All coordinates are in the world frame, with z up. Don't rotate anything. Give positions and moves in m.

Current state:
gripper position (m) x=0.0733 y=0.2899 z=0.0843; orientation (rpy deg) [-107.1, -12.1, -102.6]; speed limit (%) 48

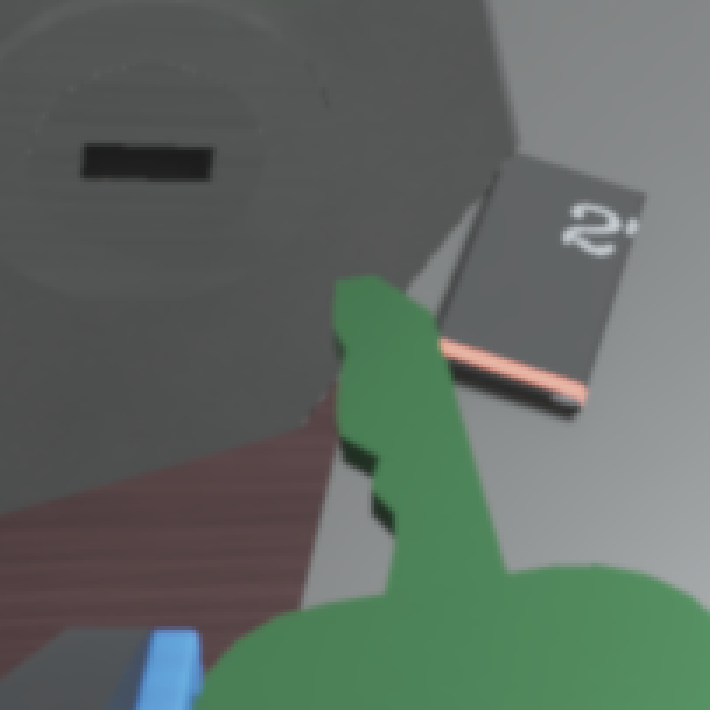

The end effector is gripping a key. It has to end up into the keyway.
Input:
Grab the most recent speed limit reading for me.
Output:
48%
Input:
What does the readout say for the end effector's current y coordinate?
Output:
0.2899
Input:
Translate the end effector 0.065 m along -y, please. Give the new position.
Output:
x=0.0733 y=0.2249 z=0.0843
